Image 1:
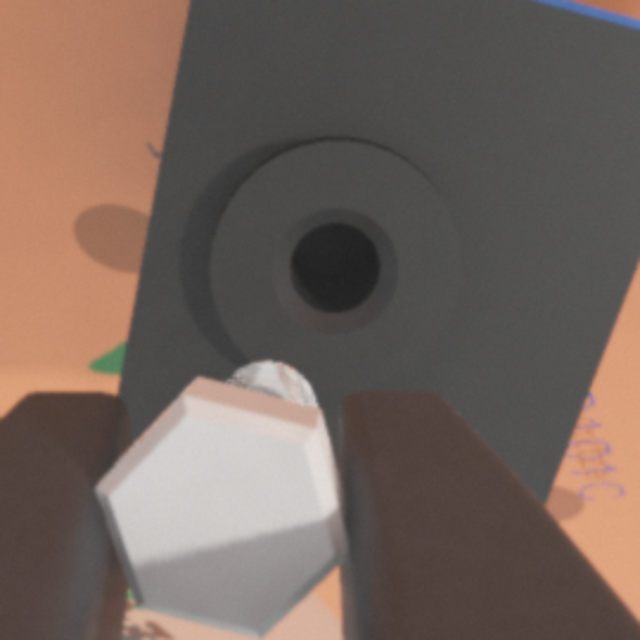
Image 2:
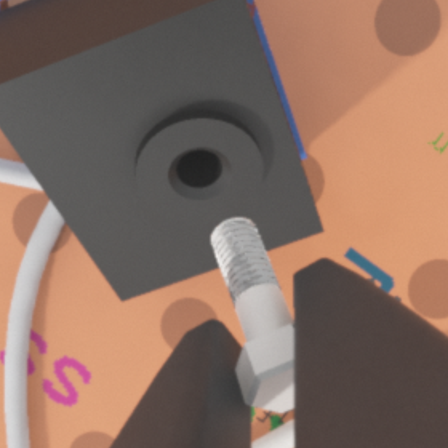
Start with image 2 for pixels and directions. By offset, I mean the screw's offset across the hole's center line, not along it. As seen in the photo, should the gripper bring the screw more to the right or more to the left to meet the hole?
It should bring it more to the left.
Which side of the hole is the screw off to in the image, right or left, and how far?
Right, 3.9 mm
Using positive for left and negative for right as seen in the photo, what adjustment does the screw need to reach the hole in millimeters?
+3.9 mm
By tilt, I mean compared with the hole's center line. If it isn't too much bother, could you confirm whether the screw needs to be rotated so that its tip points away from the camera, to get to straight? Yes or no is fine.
Yes
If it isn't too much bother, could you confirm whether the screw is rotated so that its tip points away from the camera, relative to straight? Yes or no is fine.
No
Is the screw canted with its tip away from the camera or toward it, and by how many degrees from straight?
Tip toward the camera, 7°
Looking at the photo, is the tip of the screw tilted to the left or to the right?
To the left.
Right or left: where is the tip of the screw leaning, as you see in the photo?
left
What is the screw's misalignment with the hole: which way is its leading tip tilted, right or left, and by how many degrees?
Left, 7 degrees
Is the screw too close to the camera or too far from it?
Too close
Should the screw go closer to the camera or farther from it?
Farther
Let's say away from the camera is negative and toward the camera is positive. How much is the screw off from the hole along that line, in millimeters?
+6.7 mm
